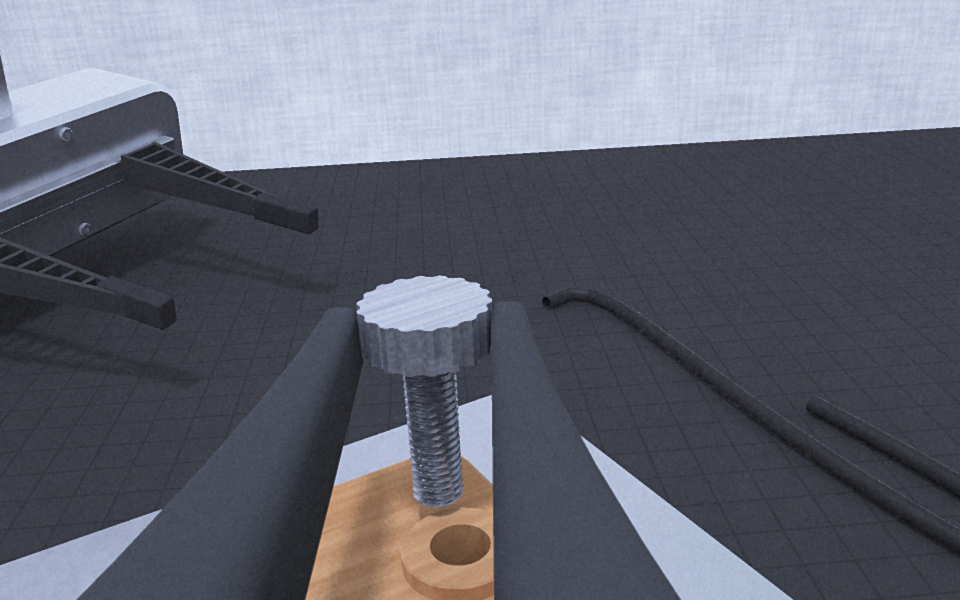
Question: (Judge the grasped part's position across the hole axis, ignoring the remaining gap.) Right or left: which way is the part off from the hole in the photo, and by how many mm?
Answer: Left, 3.4 mm
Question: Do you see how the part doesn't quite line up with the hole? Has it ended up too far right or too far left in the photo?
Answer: It's ended up too far left.
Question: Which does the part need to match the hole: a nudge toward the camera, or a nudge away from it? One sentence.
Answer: It needs a nudge toward the camera.
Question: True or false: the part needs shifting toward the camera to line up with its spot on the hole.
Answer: True
